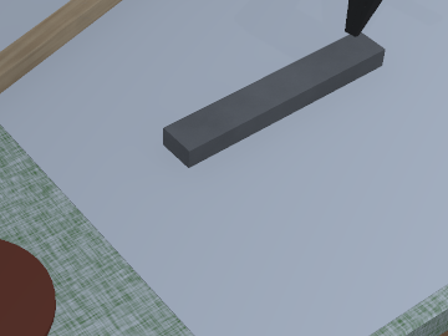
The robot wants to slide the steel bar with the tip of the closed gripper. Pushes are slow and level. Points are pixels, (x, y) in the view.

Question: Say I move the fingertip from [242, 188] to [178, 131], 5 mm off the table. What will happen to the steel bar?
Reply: It slides, and turns clockwise by about 20° (seen from above).
